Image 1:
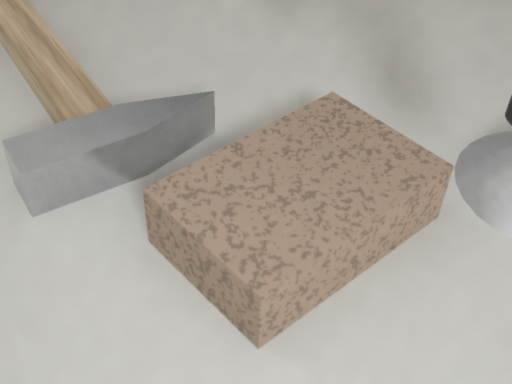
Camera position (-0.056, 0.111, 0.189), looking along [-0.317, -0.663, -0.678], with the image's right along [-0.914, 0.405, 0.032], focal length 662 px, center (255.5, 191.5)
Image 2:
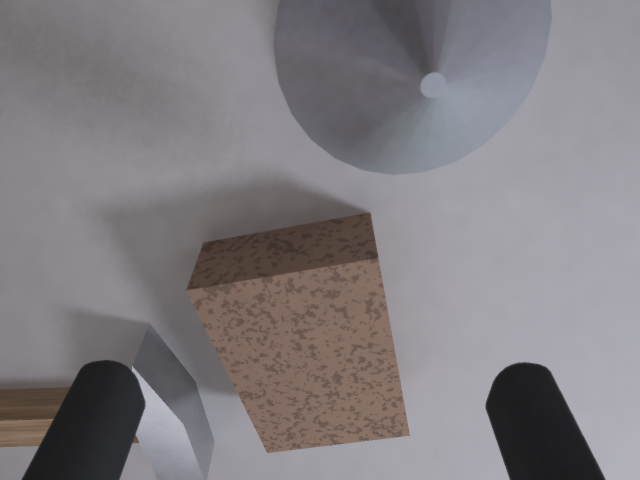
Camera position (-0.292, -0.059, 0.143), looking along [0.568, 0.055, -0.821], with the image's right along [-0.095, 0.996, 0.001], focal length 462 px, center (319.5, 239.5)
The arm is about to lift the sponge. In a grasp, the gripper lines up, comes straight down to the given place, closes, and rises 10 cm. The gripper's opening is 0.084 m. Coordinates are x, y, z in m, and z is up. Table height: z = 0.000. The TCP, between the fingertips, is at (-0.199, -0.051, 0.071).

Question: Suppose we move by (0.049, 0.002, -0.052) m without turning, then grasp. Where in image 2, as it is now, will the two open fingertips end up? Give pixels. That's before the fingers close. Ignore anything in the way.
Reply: (205, 354) and (415, 356)

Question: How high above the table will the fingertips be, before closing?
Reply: 0.018 m

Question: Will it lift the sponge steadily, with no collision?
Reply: Yes.
